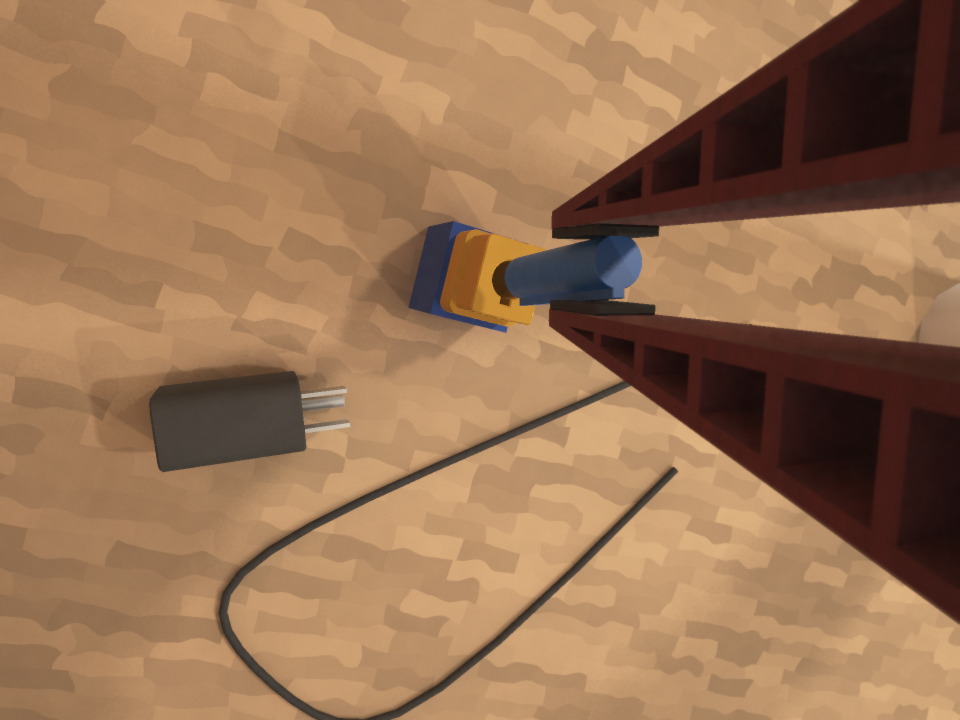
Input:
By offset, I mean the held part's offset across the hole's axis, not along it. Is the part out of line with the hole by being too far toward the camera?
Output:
Yes

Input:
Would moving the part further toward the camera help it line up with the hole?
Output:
No

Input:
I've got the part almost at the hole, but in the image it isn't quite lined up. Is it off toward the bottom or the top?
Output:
top

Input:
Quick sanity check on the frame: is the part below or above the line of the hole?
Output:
Above

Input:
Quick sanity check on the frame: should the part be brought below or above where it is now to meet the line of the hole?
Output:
Below

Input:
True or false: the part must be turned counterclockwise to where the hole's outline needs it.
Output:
False

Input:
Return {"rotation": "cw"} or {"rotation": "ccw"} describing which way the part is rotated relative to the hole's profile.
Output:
{"rotation": "ccw"}

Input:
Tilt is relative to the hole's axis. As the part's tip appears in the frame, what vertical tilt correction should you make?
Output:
Tip tilted up

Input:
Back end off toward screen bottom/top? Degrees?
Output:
Toward screen top, 5°

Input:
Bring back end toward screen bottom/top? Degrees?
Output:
Toward screen bottom, 5°
